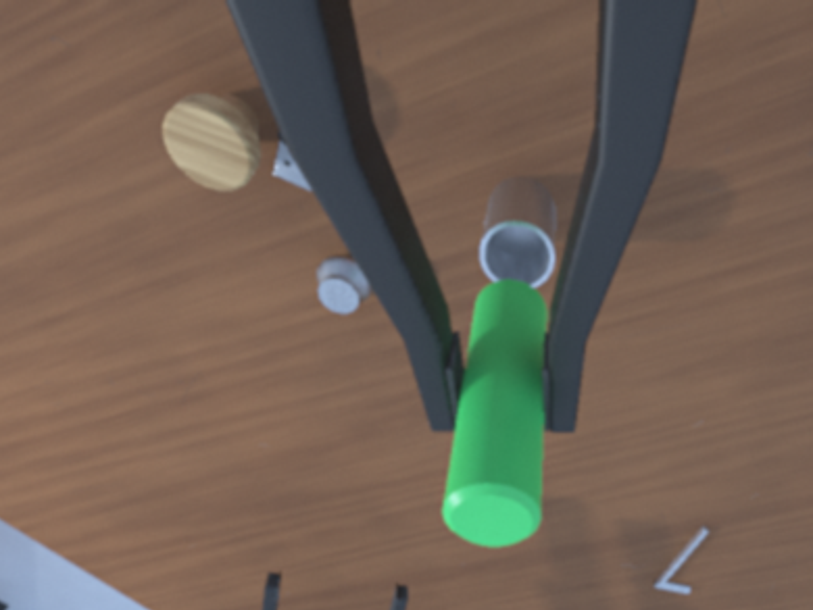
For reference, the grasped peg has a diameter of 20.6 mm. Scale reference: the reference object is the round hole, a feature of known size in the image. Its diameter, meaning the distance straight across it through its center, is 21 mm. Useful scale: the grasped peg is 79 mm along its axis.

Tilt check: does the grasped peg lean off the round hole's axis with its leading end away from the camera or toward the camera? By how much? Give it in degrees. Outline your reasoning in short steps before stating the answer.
Leading end at [511, 308]
50 mm back along its center line: [500, 427]
If it were straight, that would be at [499, 427]
The difference has a component of 0.1 px toward the camera
At about 3.05 px/mm, that's 0.1 / 3.05 = 0.0 mm
Its tail end leans asin(0.0 / 50) = 0° that way
Final answer: 0°
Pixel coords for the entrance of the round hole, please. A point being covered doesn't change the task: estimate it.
[517, 257]
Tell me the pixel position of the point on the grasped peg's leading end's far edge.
[509, 333]
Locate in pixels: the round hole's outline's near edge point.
[520, 225]
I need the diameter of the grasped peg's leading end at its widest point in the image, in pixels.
60 px
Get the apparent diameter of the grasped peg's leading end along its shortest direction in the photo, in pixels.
51 px
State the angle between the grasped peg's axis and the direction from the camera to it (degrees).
33°
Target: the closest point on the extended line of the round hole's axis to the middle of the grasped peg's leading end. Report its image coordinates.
[512, 308]
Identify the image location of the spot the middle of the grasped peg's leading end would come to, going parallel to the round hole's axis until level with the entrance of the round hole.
[516, 257]
